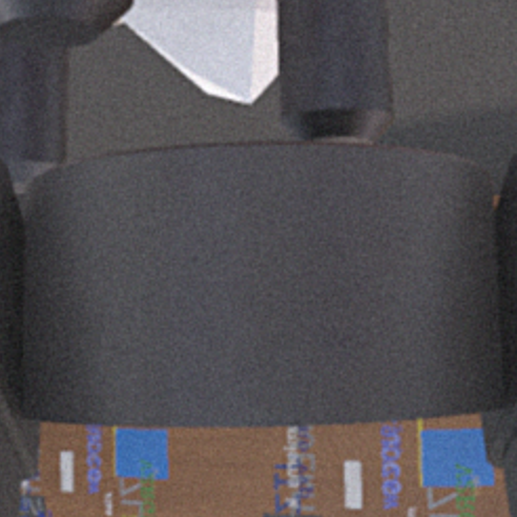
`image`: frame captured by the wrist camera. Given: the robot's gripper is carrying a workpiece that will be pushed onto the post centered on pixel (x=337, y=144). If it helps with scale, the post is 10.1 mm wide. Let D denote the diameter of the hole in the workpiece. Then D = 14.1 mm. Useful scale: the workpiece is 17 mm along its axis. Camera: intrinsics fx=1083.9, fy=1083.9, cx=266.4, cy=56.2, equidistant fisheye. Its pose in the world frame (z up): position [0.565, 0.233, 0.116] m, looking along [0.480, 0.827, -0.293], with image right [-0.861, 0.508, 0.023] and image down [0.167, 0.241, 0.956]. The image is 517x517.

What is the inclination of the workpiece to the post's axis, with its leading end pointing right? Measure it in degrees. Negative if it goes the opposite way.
0
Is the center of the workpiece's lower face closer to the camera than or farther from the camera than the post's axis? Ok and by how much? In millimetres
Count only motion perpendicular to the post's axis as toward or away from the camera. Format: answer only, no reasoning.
closer, 12.3 mm
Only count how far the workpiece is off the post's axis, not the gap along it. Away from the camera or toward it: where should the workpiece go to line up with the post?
Away from it
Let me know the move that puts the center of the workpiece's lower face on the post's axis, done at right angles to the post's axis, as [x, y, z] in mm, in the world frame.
[0.2, 13.9, 0.0]
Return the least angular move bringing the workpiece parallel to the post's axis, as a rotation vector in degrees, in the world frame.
[0, 0, 0]
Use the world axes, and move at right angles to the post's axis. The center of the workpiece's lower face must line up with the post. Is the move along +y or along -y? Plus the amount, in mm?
+y, 13.9 mm
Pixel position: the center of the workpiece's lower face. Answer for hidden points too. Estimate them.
(258, 190)
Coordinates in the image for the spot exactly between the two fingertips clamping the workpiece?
(259, 240)
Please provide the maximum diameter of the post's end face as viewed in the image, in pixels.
70 px
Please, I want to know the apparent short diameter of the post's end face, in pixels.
15 px
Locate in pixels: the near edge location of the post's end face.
(338, 136)
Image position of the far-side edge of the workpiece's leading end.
(267, 223)
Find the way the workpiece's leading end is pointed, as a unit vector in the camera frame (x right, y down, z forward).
[-0.02, -0.96, 0.29]
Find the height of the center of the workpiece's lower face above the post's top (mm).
6.0 mm
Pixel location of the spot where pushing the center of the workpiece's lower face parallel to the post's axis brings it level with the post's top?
(256, 112)
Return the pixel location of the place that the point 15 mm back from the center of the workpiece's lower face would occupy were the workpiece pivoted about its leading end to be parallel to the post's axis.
(263, 392)
